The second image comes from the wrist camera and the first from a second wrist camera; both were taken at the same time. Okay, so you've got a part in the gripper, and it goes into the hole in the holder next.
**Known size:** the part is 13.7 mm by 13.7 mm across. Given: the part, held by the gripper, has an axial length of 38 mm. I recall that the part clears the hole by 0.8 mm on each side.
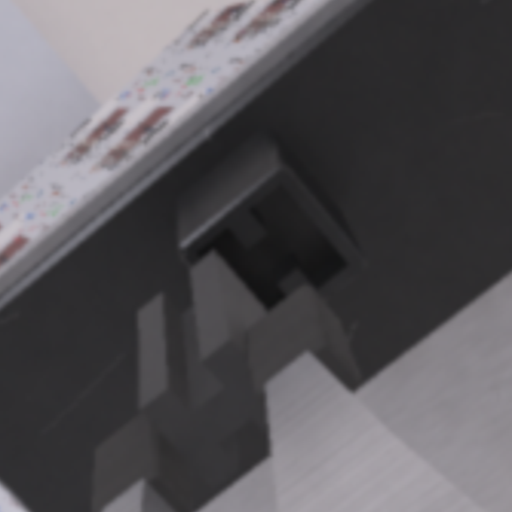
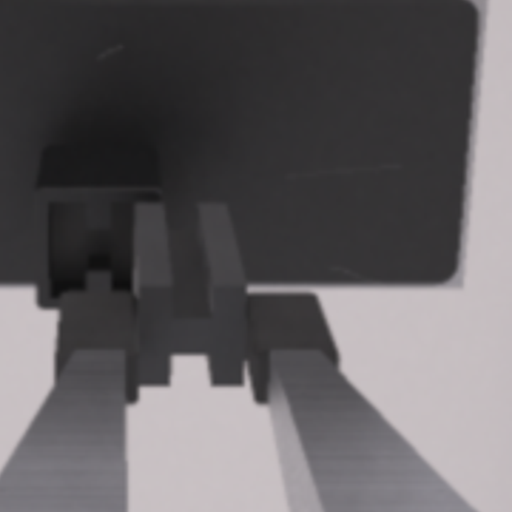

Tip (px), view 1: x=207, y=316
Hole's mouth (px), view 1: x=272, y=258
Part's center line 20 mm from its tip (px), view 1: x=214, y=364
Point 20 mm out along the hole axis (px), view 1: x=285, y=302
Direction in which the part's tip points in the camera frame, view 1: [0.00, -0.37, 0.93]
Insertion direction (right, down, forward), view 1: [0.00, -0.37, 0.93]
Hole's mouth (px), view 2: x=98, y=250
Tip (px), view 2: x=179, y=247
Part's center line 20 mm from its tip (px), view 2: x=185, y=290
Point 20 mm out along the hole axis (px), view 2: x=97, y=294
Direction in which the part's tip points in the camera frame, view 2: [0.00, -0.36, 0.93]
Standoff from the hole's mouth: 0.2 mm
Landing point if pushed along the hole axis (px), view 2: x=179, y=246
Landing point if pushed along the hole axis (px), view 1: x=207, y=316

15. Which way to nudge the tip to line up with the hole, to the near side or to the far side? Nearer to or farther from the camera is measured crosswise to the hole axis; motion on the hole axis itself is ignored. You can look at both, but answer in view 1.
Near side

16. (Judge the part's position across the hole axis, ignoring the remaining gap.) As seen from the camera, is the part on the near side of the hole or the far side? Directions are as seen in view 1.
far

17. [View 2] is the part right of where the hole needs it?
yes

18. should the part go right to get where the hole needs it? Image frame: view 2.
no
